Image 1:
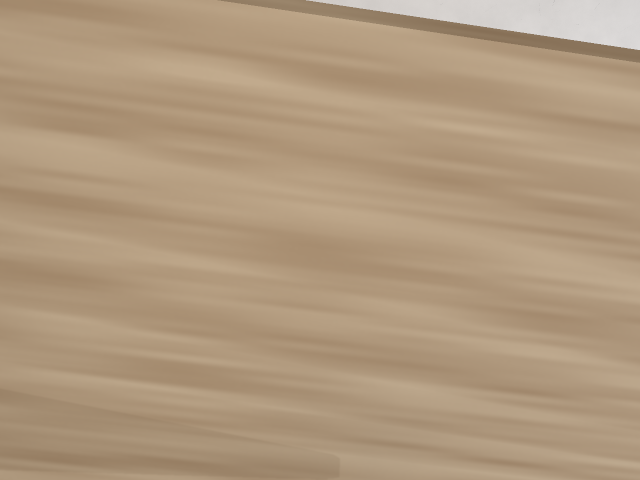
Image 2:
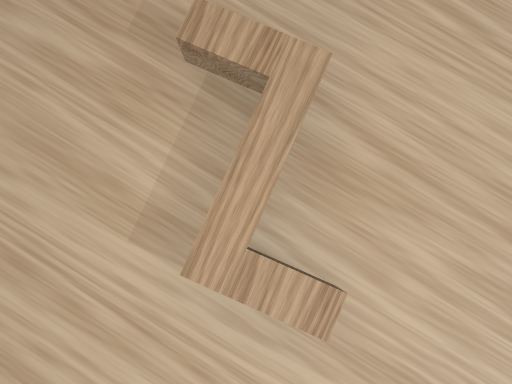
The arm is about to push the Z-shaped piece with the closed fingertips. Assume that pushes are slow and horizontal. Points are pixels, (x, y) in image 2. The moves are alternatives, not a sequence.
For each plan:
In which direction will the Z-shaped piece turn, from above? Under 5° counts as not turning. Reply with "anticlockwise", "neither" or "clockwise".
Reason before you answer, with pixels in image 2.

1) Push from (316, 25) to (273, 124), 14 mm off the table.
Center of mass: (258, 165)
Looking along the push, its line passes 1 mm right of the center of mass.
That leaves almost no lever to turn it.
Answer: neither

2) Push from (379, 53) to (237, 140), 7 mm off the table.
Center of mass: (258, 165)
Looking along the push, its line passes 18 mm right of the center of mass.
Pushing on the right turns it counterclockwise.
Answer: anticlockwise

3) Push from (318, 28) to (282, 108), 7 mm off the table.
Center of mass: (258, 165)
Looking along the push, its line passes 1 mm right of the center of mass.
That leaves almost no lever to turn it.
Answer: neither

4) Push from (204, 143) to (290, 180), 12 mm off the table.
Center of mass: (258, 165)
The line of the push goes through the center of mass.
That leaves almost no lever to turn it.
Answer: neither

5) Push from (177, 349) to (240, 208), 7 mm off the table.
Center of mass: (258, 165)
The line of the push goes through the center of mass.
That leaves almost no lever to turn it.
Answer: neither

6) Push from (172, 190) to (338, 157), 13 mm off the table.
Center of mass: (258, 165)
Looking along the push, its line passes 4 mm right of the center of mass.
The fingertip meets that side 35° from head-on, so it slides along it, and the force ends up right of the center of mass.
That turns it counterclockwise.
Answer: anticlockwise

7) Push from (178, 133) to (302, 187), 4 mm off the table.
Center of mass: (258, 165)
The line of the push goes through the center of mass.
That leaves almost no lever to turn it.
Answer: neither
